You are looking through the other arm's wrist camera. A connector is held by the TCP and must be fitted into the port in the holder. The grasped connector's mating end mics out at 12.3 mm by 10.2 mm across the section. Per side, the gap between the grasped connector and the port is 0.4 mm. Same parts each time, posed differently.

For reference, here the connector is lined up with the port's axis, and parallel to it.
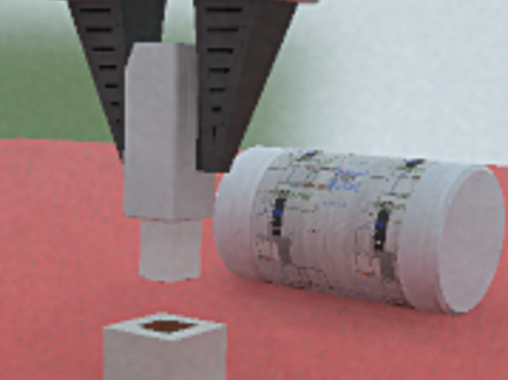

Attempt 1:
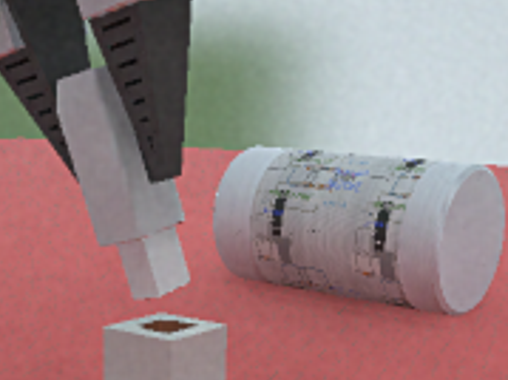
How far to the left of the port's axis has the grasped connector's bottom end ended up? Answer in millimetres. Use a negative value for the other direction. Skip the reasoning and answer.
1.7

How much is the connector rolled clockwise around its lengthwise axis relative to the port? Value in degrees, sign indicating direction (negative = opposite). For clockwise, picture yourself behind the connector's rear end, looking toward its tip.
2

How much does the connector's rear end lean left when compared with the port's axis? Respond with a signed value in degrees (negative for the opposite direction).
18

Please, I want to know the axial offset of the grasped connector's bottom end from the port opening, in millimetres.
8.1

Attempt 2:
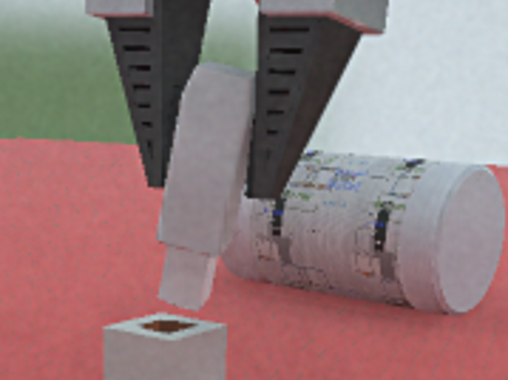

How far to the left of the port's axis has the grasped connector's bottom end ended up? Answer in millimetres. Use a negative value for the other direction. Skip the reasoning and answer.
-3.8

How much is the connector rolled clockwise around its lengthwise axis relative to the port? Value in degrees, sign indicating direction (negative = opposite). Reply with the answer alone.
-23

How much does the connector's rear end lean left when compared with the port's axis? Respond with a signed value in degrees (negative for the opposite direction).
-9

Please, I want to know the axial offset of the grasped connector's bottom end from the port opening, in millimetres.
7.9

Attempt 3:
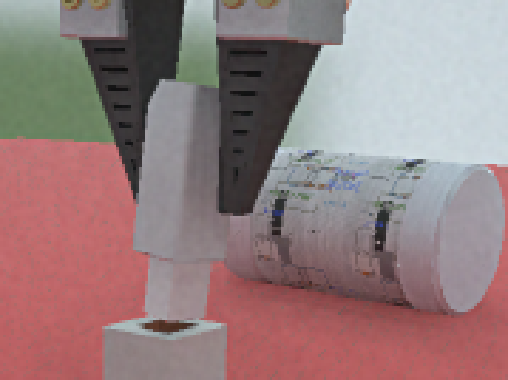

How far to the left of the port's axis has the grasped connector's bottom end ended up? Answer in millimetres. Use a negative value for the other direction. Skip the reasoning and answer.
-1.1

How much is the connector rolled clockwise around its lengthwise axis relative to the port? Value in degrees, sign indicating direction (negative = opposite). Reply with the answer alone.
10

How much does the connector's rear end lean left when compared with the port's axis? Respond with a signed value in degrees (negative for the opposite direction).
-5

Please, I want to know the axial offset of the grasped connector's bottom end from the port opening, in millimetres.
3.6

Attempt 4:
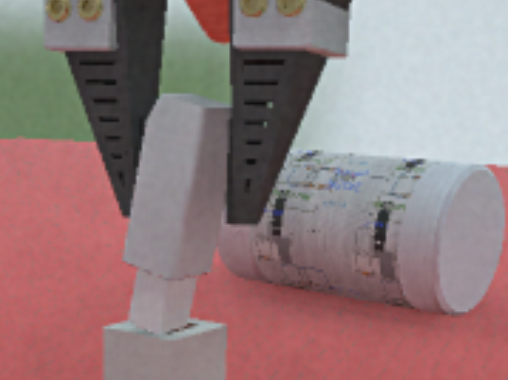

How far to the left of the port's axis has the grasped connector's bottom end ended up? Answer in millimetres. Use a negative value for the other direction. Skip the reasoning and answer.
2.5

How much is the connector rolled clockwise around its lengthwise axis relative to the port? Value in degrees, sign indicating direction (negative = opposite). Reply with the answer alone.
-2

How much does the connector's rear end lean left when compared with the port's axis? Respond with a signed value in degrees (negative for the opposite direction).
-9

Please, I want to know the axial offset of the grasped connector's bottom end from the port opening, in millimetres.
1.2

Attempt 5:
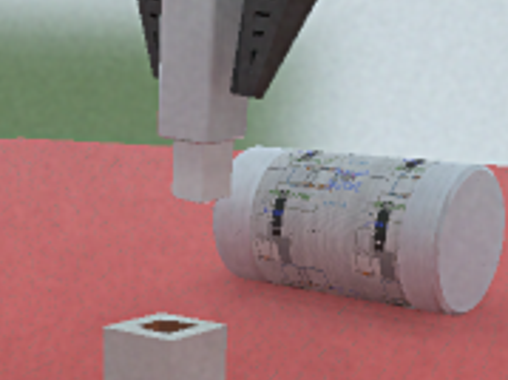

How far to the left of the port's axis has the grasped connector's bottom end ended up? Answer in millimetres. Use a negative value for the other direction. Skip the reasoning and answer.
-7.1

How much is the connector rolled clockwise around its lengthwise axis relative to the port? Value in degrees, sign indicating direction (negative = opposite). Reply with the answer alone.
0

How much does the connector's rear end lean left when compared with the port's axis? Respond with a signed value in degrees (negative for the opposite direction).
-1

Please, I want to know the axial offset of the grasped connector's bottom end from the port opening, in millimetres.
30.1

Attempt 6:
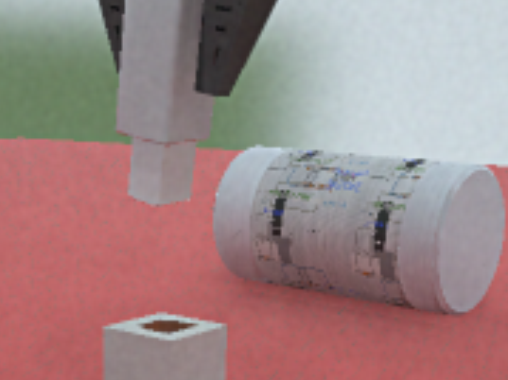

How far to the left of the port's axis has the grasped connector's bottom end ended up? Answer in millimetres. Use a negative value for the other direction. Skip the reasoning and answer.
2.9

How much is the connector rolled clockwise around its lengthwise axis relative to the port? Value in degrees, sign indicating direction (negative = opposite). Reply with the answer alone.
0

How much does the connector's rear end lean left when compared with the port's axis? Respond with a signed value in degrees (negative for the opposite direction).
-4

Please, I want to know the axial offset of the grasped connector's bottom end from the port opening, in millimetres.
30.8

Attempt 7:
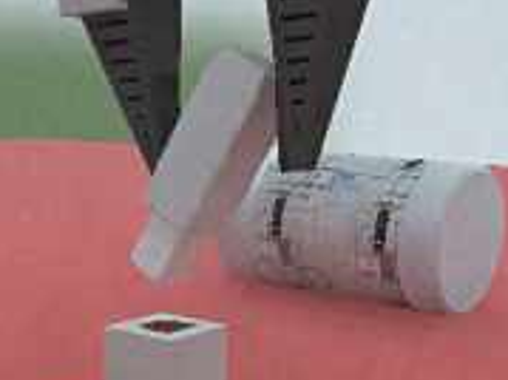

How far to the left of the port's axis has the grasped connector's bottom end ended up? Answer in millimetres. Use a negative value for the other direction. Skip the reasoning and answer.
2.6

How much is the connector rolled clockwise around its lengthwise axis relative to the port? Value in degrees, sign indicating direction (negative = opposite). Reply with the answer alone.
0

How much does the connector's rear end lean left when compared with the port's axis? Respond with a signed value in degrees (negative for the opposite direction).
-24

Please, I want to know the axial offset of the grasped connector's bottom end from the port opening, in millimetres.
14.3
